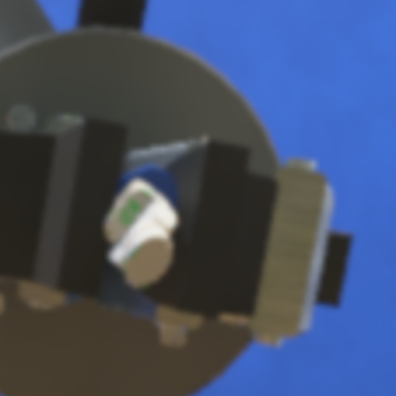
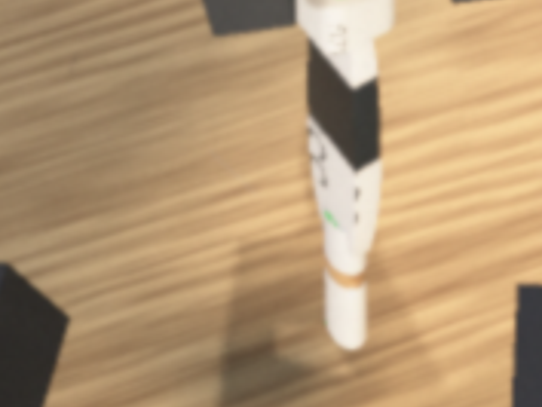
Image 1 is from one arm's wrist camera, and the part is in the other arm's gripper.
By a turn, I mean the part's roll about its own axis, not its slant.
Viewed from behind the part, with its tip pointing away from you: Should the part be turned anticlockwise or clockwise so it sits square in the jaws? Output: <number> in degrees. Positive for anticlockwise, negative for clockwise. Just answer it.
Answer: -29
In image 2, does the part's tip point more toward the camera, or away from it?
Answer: away
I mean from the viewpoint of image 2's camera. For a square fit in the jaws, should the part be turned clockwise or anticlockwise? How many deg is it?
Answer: clockwise, 29 deg
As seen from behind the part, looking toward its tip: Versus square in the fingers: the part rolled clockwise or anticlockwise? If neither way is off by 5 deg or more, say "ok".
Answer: anticlockwise
